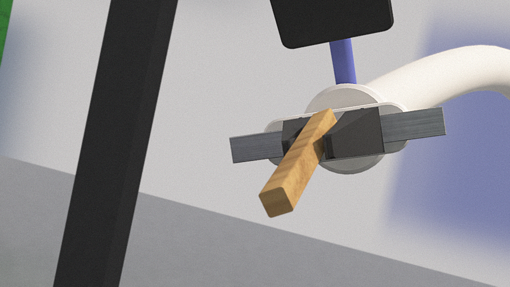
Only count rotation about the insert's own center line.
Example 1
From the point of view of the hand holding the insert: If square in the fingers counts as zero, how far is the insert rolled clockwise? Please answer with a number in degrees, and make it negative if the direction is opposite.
14

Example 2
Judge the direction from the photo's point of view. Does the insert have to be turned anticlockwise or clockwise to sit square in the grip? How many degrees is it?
14° clockwise

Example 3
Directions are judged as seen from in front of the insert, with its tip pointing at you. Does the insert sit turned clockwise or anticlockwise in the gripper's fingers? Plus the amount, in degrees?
14° anticlockwise
